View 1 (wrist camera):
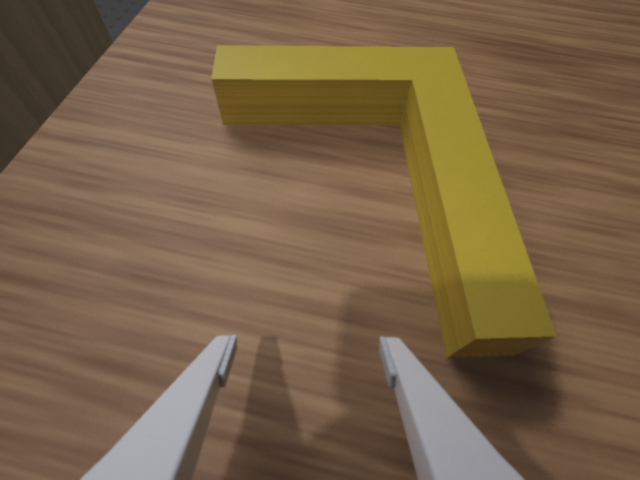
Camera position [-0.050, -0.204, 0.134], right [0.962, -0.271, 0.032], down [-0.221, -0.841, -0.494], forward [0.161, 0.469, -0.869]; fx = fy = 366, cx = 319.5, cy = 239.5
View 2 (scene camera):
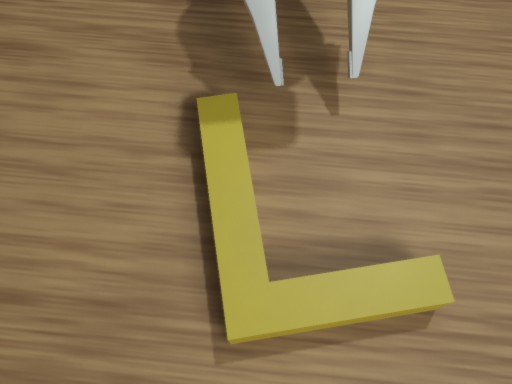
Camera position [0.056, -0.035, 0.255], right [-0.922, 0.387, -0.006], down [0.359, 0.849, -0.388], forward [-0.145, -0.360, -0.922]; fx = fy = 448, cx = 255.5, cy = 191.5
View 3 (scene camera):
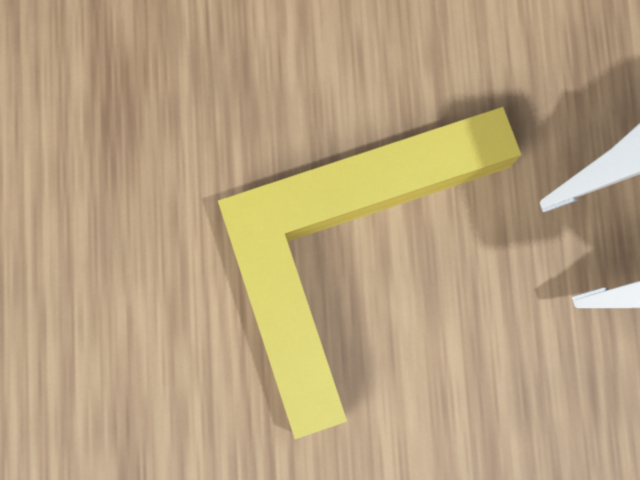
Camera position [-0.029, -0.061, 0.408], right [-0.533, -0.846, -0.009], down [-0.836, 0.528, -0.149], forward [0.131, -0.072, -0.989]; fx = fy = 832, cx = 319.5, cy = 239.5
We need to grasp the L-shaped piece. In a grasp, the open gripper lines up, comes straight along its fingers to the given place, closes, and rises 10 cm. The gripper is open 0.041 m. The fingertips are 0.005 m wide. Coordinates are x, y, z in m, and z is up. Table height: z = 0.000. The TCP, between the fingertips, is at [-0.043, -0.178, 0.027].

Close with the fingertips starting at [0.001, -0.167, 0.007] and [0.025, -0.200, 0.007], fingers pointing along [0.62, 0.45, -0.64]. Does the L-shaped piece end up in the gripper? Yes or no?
No
